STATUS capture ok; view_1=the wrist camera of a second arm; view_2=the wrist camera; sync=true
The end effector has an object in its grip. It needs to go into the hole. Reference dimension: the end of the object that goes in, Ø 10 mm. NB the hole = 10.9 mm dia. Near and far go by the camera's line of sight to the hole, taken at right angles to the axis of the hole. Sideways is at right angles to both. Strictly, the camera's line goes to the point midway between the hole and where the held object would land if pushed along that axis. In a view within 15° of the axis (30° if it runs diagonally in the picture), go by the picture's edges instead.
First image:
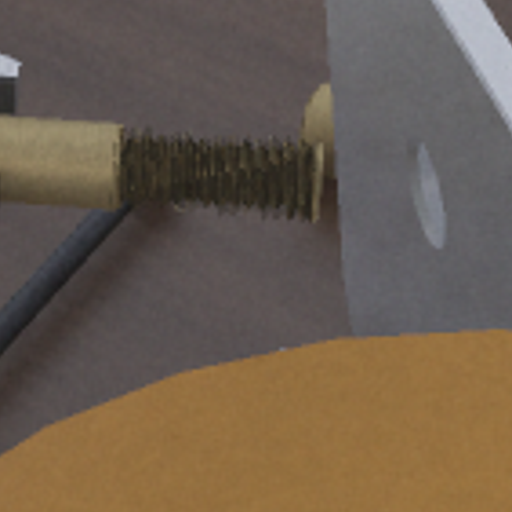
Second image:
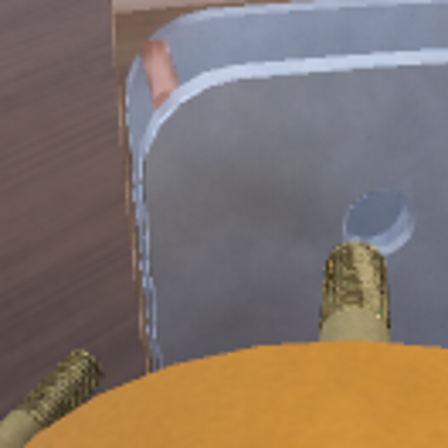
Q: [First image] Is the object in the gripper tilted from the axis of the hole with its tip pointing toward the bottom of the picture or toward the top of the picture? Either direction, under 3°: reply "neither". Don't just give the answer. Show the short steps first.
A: Tip at (318, 181)
30 mm back along its center line: (55, 162)
If it were straight, that would be at (61, 244)
The difference has a component of 82.3 px toward the top of the picture
At about 8.98 px/mm, that's 82.3 / 8.98 = 9.2 mm
Its rear end leans asin(9.2 / 30) = 18° that way, so its tip points toward the bottom of the picture
Answer: down
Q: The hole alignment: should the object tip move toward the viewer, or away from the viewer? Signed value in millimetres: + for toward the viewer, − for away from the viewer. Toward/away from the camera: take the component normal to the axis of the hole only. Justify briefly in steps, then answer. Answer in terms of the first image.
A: The first image: tip at (318, 181), hole at (425, 192)
The second image: tip at (355, 268), hole at (379, 223)
Let g be the gap along the axis, d the offset away from the first image's camera, and s the offset downward in the first image
s ≈ -4.0 mm
In the first image it looks 11.5 mm out along the axis: 0.97 g + 0.24 d = 11.5
In the second image it looks -6.8 mm across the axis (right is positive): -0.97 d + 0.26 s = -6.8
Solving: g = 10.4 mm, d = 5.9 mm
Answer: 5.9
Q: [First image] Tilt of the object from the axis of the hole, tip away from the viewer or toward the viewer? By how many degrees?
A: toward, 6°
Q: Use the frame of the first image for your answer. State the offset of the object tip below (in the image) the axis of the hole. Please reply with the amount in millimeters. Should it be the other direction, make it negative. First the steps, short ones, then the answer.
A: Tip at (318, 181), hole at (425, 192)
Gap along the axis ≈ 10.4 mm
Pushed straight in, it lands at (405, 160)
Its miss has a component of 35.8 px toward the top of the picture
Scale that way ≈ 8.88 px/mm
Offset = 35.8 / 8.88 = 4.0 mm
Answer: -4.0
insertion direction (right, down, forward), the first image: [0.94, -0.24, 0.25]
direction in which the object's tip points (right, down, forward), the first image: [0.99, 0.07, 0.15]
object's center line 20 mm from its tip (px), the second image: (354, 328)
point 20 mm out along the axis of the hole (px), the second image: (418, 291)
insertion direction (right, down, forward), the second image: [-0.25, -0.55, 0.80]
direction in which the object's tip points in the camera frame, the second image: [0.03, -0.43, 0.90]
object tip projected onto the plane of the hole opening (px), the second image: (338, 234)
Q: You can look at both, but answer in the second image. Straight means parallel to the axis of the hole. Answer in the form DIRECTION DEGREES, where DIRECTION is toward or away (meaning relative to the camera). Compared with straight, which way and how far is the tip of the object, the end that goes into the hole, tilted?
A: away 16
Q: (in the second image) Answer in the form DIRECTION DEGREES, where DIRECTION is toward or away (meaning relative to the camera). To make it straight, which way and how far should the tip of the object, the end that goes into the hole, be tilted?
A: toward 16
